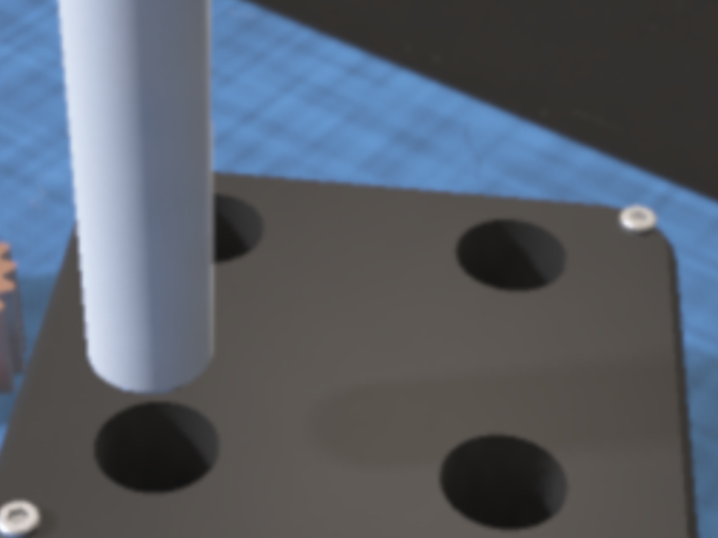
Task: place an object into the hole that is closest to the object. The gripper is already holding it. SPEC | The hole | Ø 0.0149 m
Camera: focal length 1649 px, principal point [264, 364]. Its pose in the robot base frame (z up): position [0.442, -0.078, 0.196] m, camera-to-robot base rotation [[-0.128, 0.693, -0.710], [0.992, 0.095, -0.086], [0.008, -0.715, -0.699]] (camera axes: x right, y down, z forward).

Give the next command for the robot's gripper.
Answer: It's lined up and straight, so guide it straight in.
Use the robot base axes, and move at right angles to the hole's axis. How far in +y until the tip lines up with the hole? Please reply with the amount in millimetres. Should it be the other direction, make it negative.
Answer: 0
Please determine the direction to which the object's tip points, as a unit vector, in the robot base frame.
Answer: [0.00, -0.01, -1.00]
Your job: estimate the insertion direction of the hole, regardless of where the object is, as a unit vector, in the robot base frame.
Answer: [0.00, 0.00, -1.00]
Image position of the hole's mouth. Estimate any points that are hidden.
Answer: [156, 446]
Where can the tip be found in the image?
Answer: [151, 354]
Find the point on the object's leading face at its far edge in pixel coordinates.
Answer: [149, 316]
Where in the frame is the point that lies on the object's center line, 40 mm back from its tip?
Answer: [137, 49]
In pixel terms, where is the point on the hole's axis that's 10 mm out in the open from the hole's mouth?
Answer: [153, 386]
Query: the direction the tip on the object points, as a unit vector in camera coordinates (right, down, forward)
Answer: [-0.01, 0.71, 0.70]
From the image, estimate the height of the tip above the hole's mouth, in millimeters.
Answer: 15 mm
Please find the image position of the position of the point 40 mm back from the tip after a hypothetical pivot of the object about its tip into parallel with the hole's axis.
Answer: [134, 49]
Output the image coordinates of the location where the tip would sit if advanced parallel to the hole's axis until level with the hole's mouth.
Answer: [156, 446]
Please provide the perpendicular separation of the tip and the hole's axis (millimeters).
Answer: 0 mm
